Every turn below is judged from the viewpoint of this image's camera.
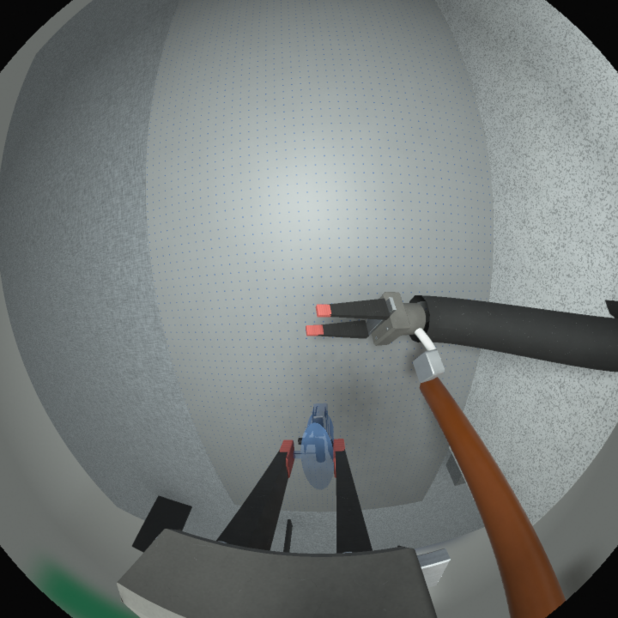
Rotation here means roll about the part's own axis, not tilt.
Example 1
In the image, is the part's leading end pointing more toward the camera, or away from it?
Away
